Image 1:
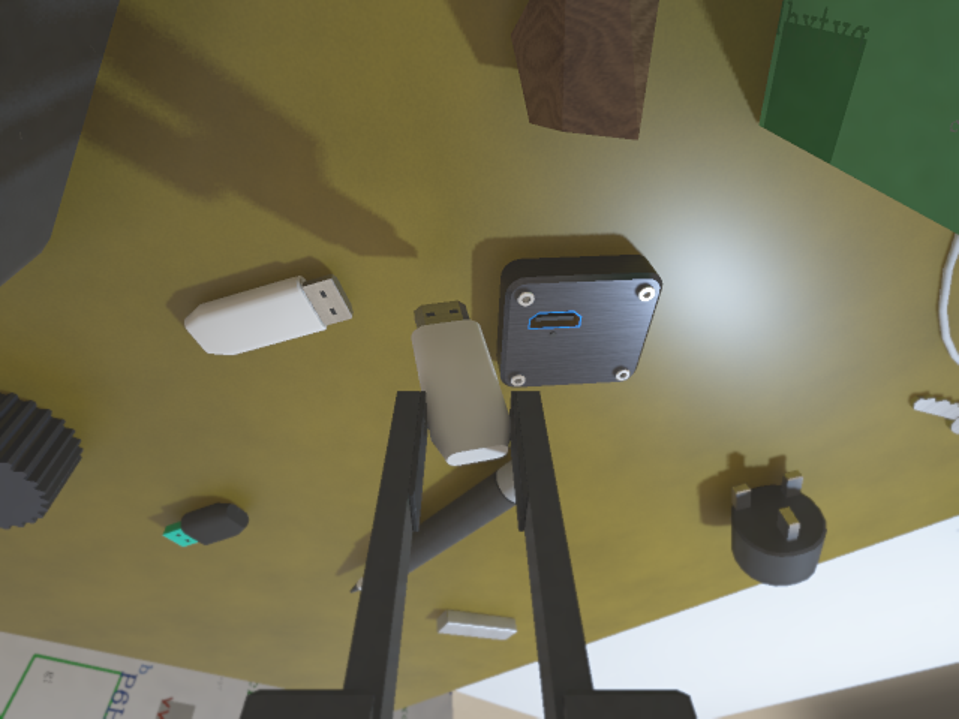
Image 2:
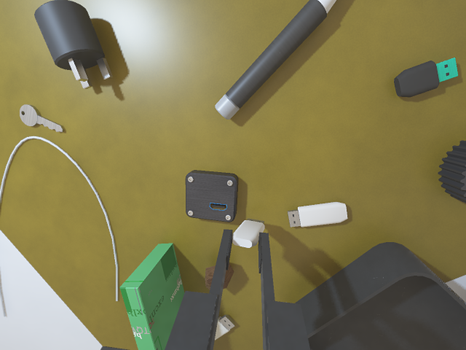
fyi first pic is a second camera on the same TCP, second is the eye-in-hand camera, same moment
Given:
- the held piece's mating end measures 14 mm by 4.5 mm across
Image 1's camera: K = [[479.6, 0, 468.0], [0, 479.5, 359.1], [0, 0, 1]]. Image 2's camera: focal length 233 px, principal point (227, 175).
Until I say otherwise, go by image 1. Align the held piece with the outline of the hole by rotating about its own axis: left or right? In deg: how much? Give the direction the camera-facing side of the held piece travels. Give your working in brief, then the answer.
Across its leading end, its midline runs from (413, 311) to (464, 305)
Matched to the hole, that would run from (413, 311) to (464, 305)
So it's rolled about 0°
So: 0 deg
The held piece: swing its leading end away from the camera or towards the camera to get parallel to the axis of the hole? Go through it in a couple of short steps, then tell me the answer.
If it were straight, the held piece would be seen about 35° from end-on
It's seen about 43° from end-on
Its tail end leans 43 - 35 = 8° away from the camera, so its leading end points towards the camera
So: away
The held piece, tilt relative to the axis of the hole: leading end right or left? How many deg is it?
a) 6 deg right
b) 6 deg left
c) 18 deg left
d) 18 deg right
b
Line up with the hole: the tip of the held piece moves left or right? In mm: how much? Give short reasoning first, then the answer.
Leading end at (439, 308), hole at (555, 320)
Gap along the axis ≈ 3.4 mm
Pushed straight in, it lands at (439, 301)
Its miss has a component of 109.4 px left
Scale that way ≈ 3.56 px/mm
Offset = 109.4 / 3.56 = 30.7 mm
So: right, 30.7 mm
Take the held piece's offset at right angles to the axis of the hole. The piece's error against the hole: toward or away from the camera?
Toward
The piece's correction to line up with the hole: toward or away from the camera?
Away
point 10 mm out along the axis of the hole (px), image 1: (563, 341)
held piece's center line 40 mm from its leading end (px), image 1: (472, 432)
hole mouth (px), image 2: (218, 206)
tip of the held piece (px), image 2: (255, 222)
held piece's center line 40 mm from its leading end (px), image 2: (244, 239)
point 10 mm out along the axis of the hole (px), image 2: (215, 211)
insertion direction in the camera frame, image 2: [0.19, -0.25, 0.95]
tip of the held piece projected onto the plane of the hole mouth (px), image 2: (256, 220)
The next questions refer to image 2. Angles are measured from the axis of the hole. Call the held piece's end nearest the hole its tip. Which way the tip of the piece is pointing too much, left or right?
It points too much to the right.
